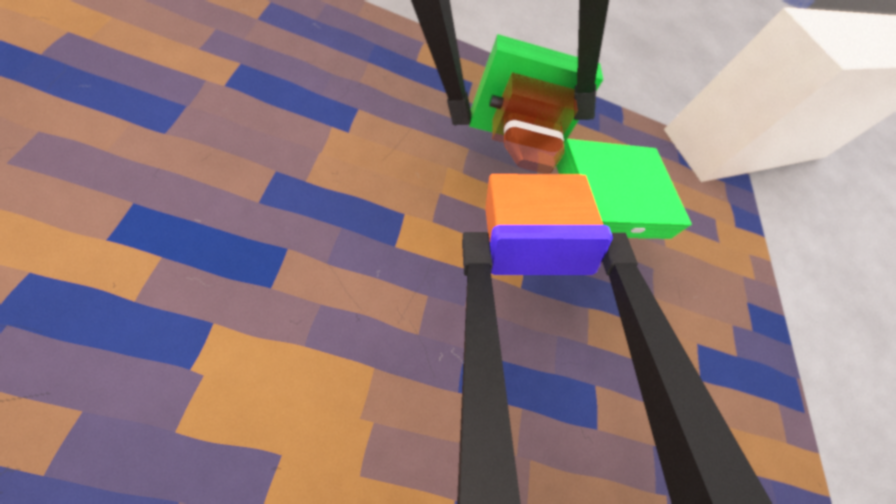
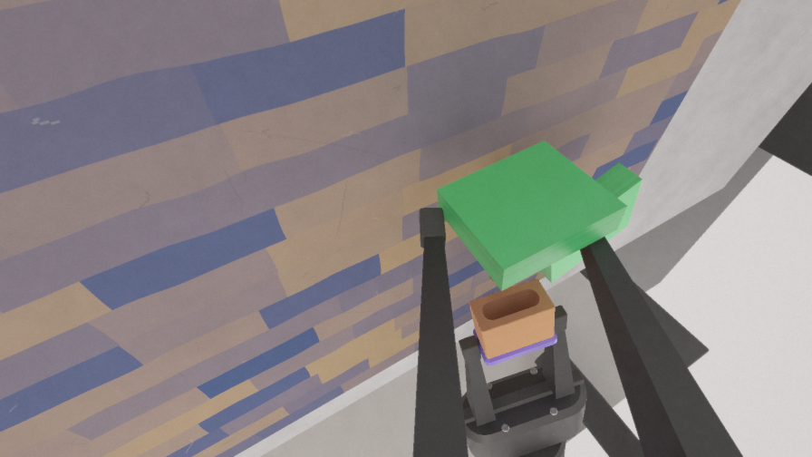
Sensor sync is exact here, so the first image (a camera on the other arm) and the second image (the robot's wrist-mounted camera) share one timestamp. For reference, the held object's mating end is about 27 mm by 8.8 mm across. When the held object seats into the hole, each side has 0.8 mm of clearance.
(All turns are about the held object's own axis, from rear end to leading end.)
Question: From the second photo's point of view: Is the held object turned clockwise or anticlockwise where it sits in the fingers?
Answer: Anticlockwise
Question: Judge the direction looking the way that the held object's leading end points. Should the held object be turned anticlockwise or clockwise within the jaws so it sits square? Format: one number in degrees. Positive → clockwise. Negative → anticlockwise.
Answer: +26
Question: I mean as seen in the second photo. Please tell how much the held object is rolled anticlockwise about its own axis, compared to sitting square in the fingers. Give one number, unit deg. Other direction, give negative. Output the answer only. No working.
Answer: +26
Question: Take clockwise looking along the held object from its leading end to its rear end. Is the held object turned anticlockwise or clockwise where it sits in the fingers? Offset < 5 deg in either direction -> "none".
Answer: Clockwise
